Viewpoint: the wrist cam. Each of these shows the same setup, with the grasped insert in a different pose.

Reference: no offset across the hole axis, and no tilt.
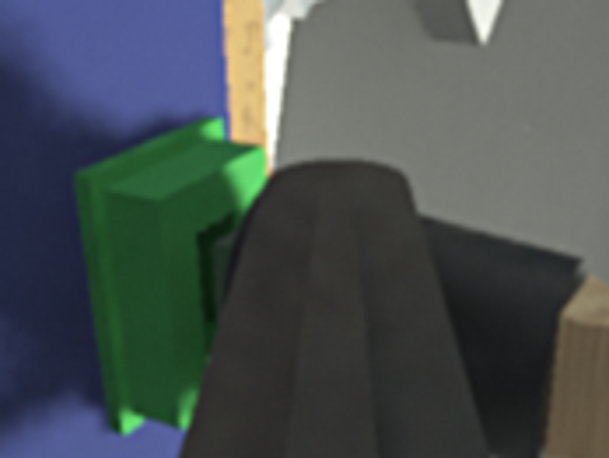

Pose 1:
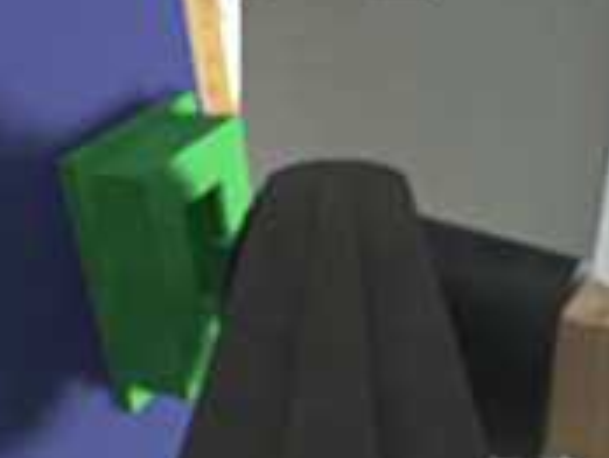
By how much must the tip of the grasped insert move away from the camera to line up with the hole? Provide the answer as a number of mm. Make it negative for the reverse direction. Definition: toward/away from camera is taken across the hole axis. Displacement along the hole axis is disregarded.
1.8

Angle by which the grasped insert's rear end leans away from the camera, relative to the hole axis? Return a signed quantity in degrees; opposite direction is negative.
-2
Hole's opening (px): (214, 256)

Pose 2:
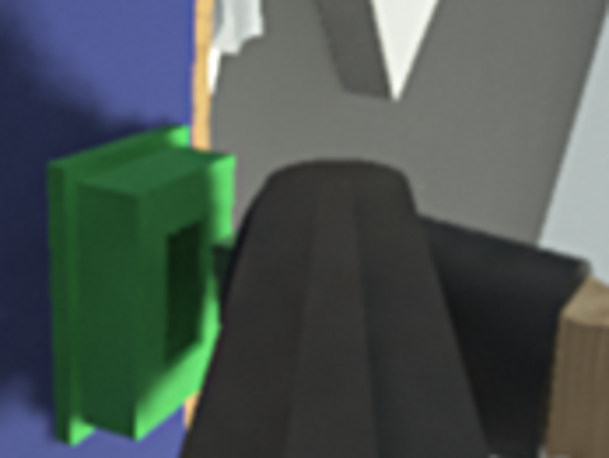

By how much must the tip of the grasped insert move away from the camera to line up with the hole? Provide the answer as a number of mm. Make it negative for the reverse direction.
-4.2

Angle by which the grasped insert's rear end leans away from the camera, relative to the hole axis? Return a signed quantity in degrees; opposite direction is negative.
-7
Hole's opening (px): (186, 294)

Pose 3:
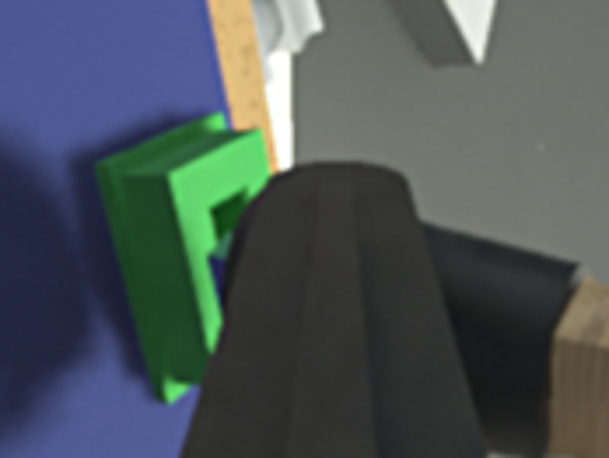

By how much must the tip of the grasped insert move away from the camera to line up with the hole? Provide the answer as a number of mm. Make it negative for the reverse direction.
11.6

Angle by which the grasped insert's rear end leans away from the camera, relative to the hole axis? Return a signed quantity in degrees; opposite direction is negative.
3
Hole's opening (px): (241, 256)

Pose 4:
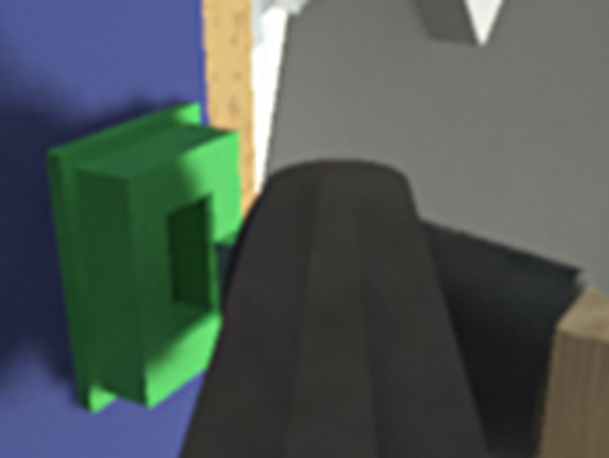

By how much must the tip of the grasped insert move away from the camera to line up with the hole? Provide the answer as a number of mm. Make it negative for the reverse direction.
-0.3

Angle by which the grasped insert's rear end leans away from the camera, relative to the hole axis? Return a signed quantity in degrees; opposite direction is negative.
0
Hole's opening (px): (194, 267)

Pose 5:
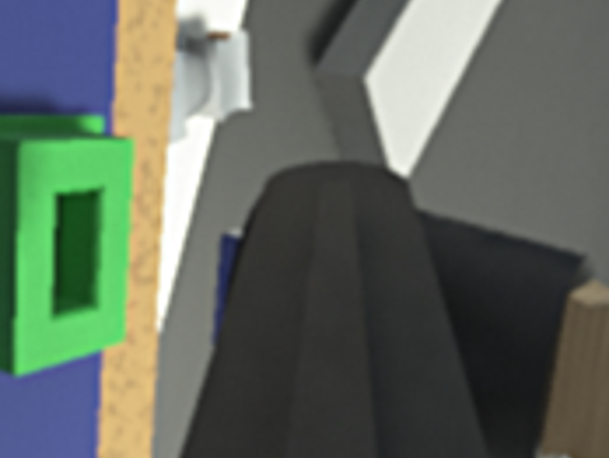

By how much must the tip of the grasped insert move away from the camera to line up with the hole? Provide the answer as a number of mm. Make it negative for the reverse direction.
0.4

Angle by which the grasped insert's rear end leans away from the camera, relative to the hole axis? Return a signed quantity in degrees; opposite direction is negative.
0
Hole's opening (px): (77, 252)

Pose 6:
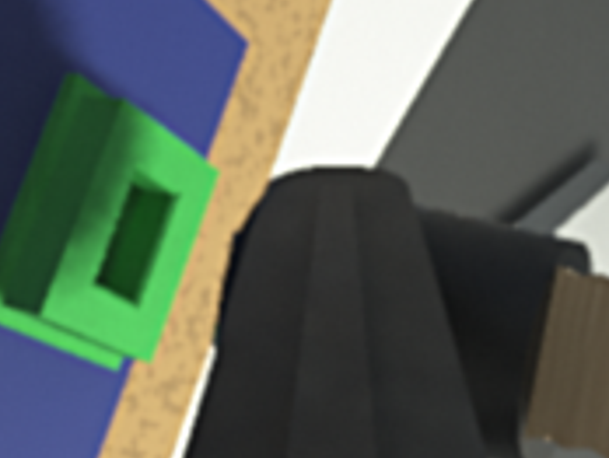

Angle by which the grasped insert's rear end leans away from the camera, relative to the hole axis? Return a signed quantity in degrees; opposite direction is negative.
0
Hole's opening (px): (138, 237)

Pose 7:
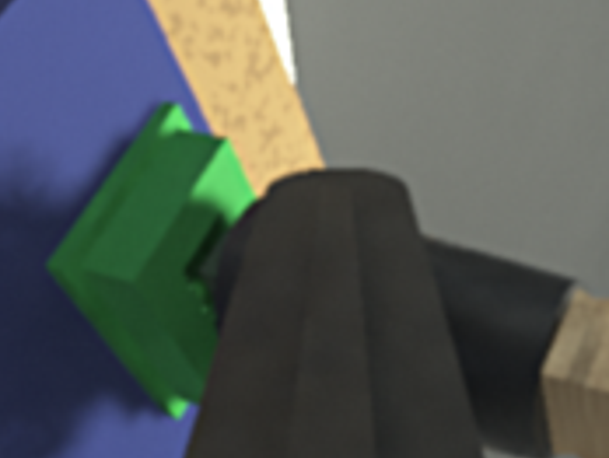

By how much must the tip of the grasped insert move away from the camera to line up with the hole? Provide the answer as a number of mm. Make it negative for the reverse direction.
0.1

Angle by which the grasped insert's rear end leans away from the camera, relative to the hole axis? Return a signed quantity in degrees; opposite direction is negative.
0
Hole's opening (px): (227, 284)
